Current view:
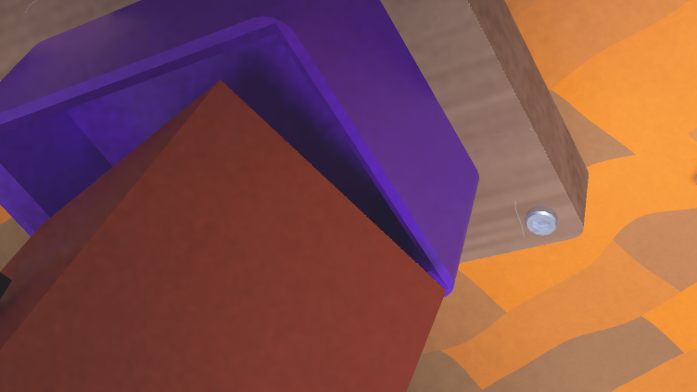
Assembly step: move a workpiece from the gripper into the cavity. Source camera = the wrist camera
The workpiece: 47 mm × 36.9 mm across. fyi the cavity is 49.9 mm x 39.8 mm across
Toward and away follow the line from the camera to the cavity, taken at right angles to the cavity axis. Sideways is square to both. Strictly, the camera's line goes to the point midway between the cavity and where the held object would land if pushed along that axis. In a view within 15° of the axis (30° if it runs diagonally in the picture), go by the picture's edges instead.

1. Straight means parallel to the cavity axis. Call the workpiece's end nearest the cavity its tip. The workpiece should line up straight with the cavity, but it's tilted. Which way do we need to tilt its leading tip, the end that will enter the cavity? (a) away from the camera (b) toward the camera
a

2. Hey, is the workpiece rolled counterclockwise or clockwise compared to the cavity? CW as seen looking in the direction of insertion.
Counterclockwise

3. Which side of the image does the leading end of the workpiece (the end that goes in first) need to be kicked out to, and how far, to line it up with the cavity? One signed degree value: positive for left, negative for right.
5°

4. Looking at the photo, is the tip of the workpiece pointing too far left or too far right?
It's pointing too far right.

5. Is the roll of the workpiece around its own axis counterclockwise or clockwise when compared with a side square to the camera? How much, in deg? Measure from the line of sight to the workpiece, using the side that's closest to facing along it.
Clockwise, 16 deg

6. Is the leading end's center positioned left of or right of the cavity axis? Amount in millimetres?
Right, 5.9 mm

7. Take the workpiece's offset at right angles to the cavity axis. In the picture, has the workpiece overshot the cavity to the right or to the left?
It has overshot to the right.

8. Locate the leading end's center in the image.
(231, 251)

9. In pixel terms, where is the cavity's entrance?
(199, 215)

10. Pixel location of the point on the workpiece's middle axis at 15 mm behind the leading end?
(174, 340)

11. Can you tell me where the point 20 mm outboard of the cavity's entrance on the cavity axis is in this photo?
(134, 331)

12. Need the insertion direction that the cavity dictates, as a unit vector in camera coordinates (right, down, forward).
[0.18, -0.62, 0.76]

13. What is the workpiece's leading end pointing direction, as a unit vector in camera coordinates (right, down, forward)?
[0.29, -0.63, 0.72]

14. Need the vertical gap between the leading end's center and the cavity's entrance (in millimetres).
3.5 mm

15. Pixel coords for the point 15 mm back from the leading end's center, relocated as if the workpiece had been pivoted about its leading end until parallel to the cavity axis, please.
(186, 340)

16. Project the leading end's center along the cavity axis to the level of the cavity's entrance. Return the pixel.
(241, 232)
